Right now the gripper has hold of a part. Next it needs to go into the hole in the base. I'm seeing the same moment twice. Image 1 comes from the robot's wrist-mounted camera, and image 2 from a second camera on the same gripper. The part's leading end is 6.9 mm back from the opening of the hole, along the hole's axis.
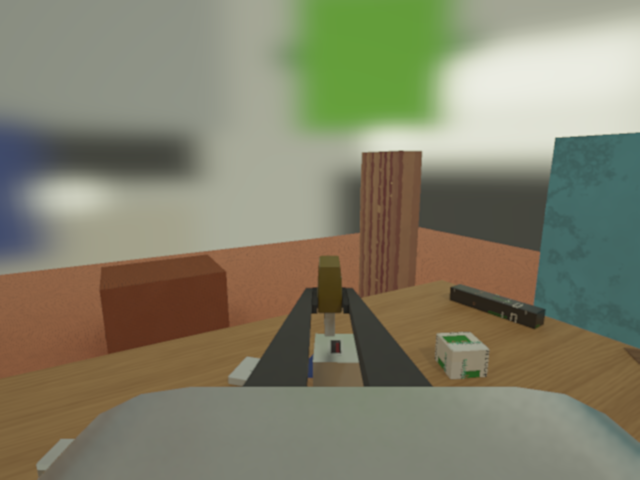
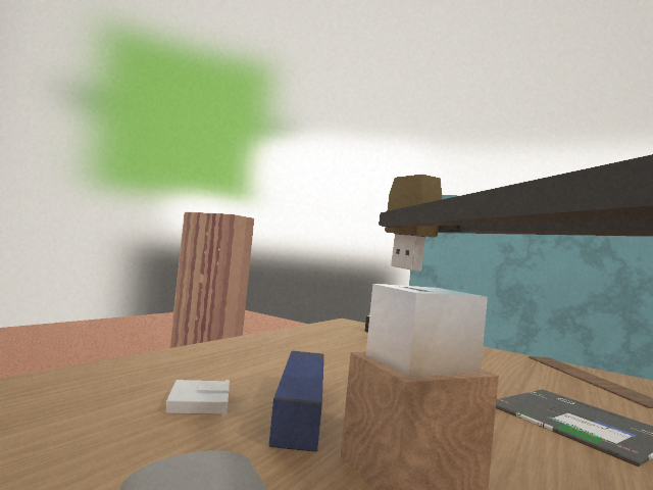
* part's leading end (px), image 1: (329, 329)
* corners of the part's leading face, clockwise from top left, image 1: (324, 323), (333, 323), (334, 336), (324, 336)
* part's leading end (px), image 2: (405, 268)
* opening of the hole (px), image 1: (335, 346)
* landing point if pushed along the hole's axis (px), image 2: (403, 287)

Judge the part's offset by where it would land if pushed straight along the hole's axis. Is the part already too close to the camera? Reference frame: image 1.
No

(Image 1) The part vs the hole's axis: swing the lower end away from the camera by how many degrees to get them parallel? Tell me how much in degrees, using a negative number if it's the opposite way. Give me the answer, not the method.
-2

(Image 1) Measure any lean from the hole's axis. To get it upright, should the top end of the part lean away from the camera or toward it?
away
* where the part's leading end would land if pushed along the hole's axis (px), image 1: (329, 343)
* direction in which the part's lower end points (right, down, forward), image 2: [-0.12, 0.99, 0.02]
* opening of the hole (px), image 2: (414, 289)
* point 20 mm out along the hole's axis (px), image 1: (335, 304)
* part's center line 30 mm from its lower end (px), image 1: (329, 266)

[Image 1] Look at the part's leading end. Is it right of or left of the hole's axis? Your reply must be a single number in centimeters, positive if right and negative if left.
-0.28

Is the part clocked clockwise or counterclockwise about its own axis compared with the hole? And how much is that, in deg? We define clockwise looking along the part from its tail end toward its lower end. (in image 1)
counterclockwise, 2 degrees
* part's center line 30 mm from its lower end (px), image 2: (415, 184)
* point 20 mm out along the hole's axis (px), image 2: (419, 232)
